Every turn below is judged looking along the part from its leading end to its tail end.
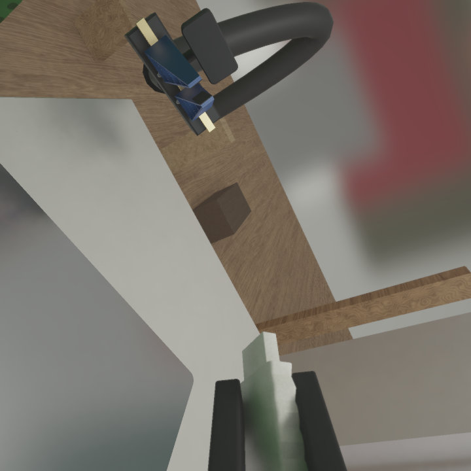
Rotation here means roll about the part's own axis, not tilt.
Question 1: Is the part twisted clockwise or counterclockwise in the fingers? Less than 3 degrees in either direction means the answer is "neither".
counterclockwise
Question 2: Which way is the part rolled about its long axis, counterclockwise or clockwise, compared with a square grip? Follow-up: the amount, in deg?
31.0 degrees counterclockwise
